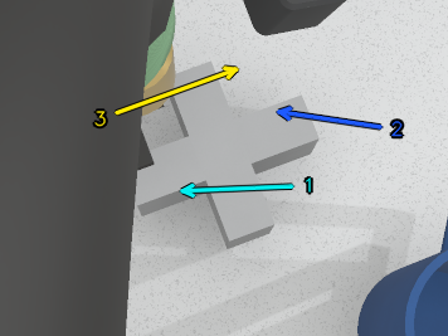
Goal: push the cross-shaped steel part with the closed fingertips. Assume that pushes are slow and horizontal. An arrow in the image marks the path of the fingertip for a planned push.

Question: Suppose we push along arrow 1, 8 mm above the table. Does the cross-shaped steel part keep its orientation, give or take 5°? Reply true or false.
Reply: false
